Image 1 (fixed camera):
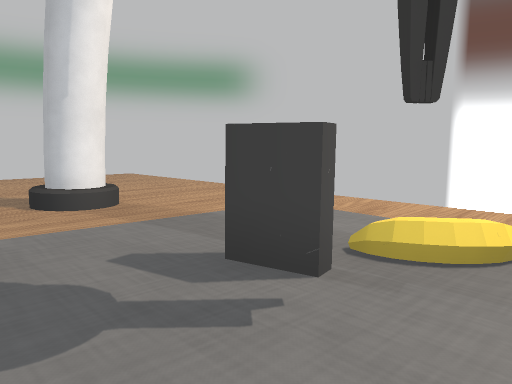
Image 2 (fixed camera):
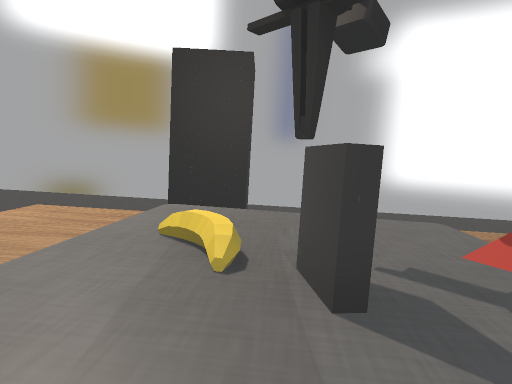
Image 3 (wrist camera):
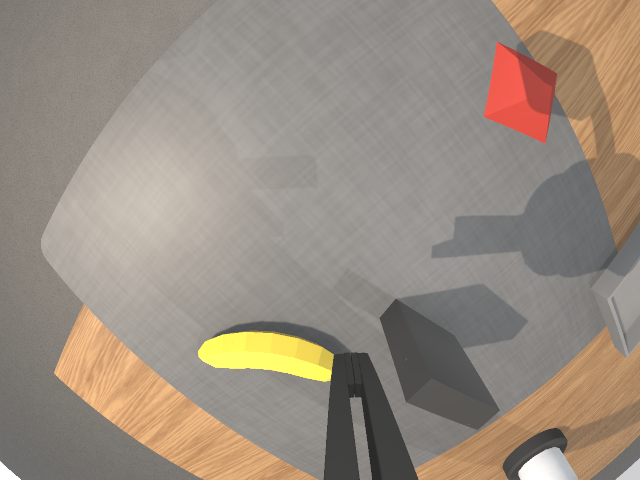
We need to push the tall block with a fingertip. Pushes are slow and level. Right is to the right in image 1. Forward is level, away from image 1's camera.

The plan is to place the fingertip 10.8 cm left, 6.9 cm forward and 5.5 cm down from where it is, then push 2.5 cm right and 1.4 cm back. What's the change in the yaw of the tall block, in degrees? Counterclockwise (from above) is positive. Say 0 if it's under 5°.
0
